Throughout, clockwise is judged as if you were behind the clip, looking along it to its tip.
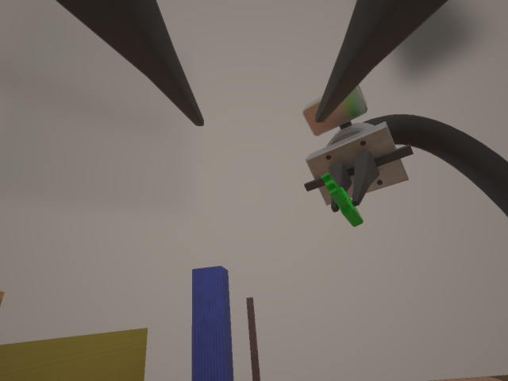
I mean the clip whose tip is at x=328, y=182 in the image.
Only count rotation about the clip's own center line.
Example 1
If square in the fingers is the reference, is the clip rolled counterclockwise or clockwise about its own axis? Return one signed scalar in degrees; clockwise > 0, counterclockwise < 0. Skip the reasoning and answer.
+13
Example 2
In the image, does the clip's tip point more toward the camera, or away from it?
Toward
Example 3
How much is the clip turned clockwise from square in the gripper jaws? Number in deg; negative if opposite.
+13
